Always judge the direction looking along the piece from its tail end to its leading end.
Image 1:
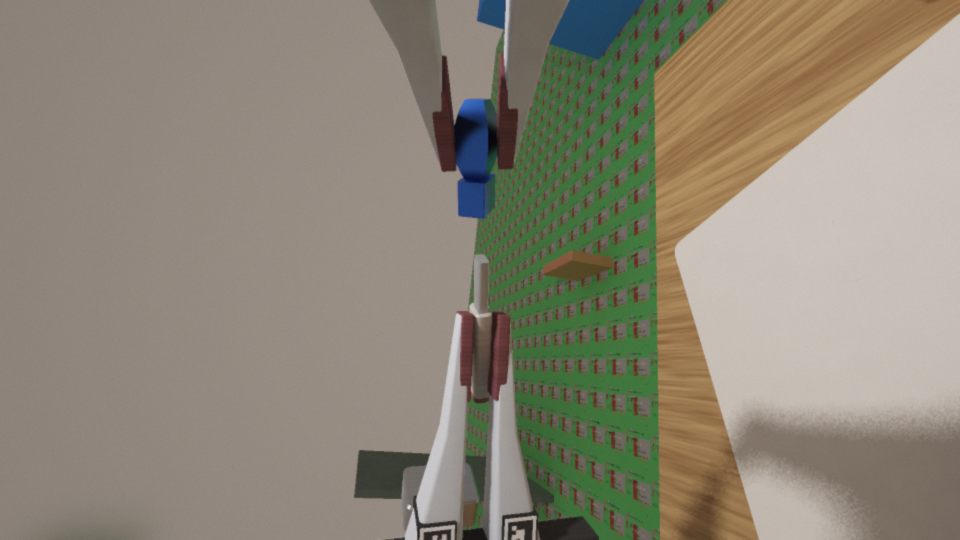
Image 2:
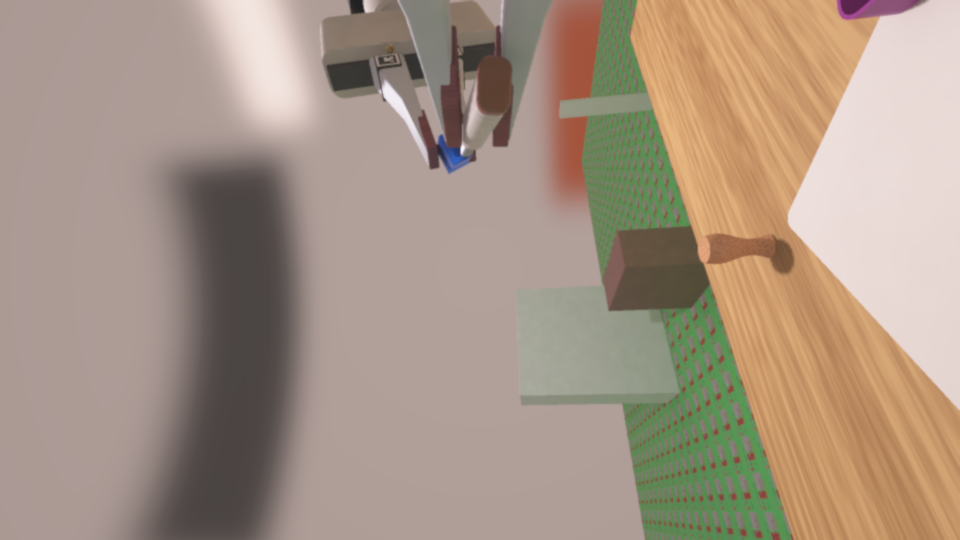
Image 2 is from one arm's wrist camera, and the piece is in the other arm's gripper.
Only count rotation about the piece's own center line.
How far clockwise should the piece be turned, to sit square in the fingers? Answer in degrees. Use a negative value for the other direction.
-17
